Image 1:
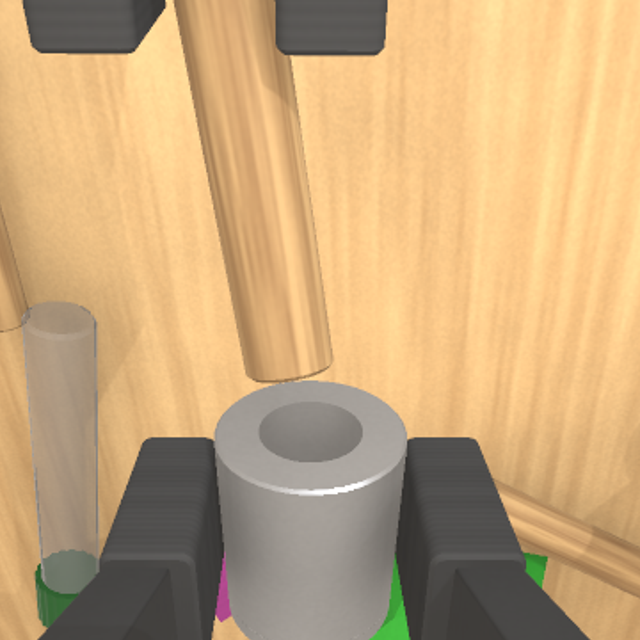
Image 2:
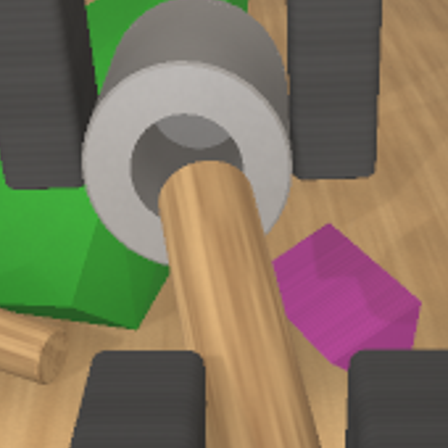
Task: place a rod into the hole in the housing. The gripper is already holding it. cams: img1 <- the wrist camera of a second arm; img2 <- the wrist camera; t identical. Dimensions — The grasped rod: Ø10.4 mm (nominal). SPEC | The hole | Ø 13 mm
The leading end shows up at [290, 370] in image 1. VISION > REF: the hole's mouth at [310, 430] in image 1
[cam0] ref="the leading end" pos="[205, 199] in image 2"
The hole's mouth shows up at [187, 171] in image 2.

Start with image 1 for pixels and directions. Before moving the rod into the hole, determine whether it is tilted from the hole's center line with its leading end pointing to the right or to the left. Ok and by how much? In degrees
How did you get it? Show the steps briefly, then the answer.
Leading end at [290, 370]
30 mm back along its center line: [241, 77]
If it were straight, that would be at [286, 81]
The difference has a component of 49.1 px to the left
At about 10.49 px/mm, that's 49.1 / 10.49 = 4.7 mm
Its tail end leans asin(4.7 / 30) = 9° that way, so its leading end points to the right
So: Right, 9°
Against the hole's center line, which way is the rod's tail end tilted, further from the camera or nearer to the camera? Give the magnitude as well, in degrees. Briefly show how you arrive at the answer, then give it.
If it were straight, the rod would be seen about 59° from end-on
It's seen about 75° from end-on
Its tail end leans 75 - 59 = 16° further from the camera, so its leading end points nearer to the camera
So: Further, 16°
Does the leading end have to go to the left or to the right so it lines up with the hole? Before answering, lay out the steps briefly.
Leading end at [290, 370], hole at [310, 430]
Gap along the axis ≈ 8.5 mm
Pushed straight in, it lands at [291, 430]
Its miss has a component of 19.6 px to the left
Scale that way ≈ 8.05 px/mm
Offset = 19.6 / 8.05 = 2.4 mm
So: Right
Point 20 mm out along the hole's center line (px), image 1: [312, 276]
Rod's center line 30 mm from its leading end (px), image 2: [250, 397]
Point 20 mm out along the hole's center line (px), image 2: [176, 242]
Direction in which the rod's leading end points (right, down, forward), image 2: [-0.17, -0.78, 0.60]
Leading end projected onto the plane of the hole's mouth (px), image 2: [208, 171]
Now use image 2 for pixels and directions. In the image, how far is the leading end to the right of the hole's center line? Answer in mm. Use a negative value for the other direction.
2.4
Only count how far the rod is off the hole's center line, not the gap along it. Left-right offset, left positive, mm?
-2.4 mm
